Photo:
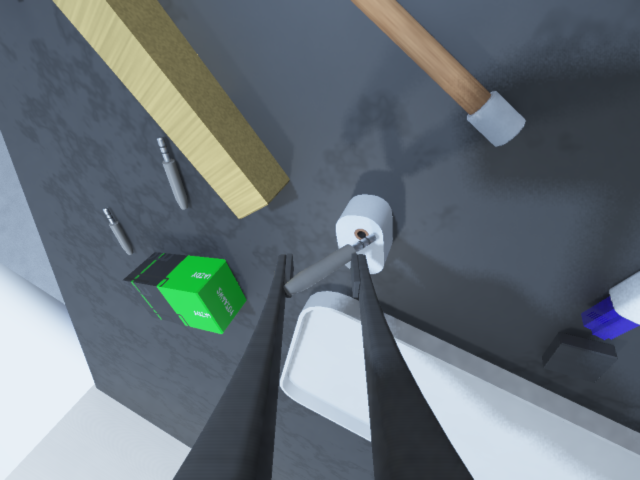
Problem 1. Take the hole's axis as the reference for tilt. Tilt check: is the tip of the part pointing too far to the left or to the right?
right
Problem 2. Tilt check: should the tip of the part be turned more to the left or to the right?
left
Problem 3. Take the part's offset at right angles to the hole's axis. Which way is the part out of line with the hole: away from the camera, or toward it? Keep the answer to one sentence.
It is out of line toward the camera.
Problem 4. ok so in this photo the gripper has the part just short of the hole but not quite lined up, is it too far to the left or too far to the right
too far to the right
